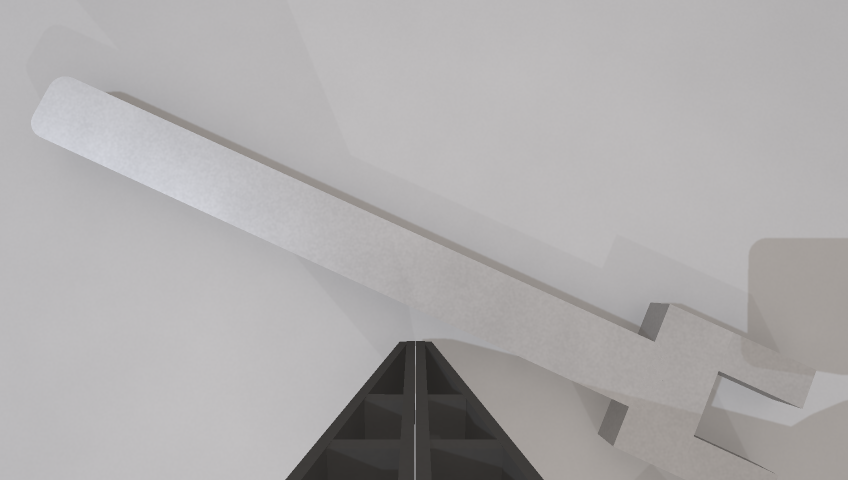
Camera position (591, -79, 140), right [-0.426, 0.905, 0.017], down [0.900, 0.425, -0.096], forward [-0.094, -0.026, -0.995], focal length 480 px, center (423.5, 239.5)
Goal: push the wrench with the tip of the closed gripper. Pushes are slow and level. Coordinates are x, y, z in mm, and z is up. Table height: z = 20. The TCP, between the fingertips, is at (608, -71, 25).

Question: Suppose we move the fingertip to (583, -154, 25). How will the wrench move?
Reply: It slides, and turns clockwise by about 10° (seen from above).

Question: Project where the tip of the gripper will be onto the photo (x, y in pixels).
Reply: (154, 124)

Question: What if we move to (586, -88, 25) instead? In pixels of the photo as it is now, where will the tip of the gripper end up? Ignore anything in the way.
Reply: (392, 252)

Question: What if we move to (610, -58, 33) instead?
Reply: (466, 408)

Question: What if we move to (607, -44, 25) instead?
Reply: (519, 412)
